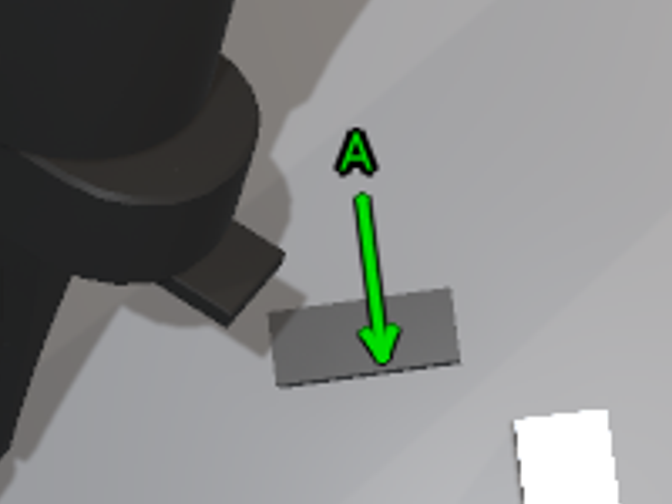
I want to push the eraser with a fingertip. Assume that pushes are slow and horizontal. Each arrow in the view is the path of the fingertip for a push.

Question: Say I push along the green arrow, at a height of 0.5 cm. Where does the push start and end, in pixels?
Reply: From (362, 198) to (382, 357)

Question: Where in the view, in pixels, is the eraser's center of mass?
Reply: (365, 338)

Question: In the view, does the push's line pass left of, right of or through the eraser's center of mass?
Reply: Right of it

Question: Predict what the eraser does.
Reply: It slides, and turns clockwise by about 35° (seen from above).
